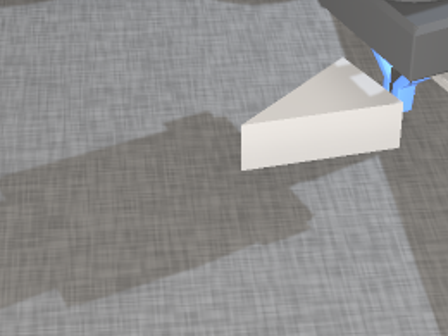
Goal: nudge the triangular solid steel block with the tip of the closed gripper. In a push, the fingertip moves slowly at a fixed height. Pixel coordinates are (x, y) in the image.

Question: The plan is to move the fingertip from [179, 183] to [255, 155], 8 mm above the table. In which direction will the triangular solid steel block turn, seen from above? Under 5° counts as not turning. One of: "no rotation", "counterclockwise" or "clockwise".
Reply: no rotation

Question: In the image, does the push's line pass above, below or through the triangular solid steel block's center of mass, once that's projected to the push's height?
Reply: Through it

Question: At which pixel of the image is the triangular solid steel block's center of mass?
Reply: [328, 116]
